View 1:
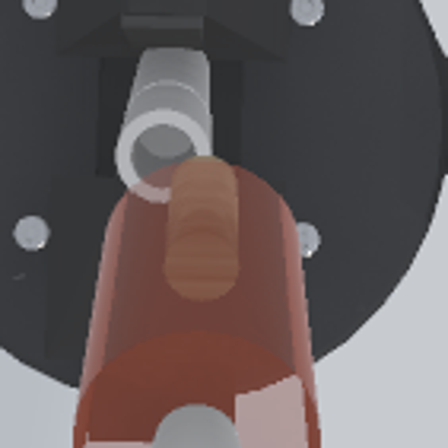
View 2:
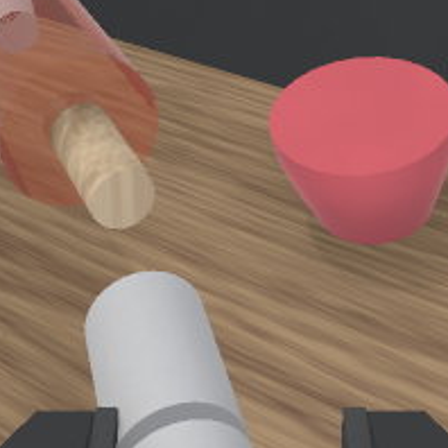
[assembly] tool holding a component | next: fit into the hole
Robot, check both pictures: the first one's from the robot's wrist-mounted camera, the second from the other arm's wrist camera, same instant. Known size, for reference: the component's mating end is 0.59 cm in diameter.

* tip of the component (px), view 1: (203, 184)
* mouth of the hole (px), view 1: (163, 156)
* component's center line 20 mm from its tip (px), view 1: (201, 290)
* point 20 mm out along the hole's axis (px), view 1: (156, 210)
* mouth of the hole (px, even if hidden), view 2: (144, 322)
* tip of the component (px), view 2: (123, 199)
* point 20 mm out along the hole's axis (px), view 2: (109, 188)
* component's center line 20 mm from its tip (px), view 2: (61, 102)
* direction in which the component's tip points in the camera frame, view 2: [0.40, 0.29, -0.87]
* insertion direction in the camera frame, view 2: [0.24, 0.31, -0.92]
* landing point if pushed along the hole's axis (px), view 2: (146, 278)
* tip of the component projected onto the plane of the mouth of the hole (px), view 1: (204, 155)
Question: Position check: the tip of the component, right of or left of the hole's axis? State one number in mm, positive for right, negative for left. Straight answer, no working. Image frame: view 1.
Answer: 3.9
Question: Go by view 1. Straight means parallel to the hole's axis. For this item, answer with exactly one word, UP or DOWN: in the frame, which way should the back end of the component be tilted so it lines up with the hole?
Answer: UP
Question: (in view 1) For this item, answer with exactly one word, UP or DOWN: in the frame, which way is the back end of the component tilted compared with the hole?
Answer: DOWN
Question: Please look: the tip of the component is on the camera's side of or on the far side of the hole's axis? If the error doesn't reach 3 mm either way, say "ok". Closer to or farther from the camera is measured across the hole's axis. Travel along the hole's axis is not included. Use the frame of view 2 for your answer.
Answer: camera's side
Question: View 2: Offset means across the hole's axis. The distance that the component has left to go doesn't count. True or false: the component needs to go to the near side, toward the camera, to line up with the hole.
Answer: False
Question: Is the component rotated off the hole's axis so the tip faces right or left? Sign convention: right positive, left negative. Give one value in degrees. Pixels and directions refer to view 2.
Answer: 10
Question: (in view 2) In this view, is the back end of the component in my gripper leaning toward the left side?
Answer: Yes
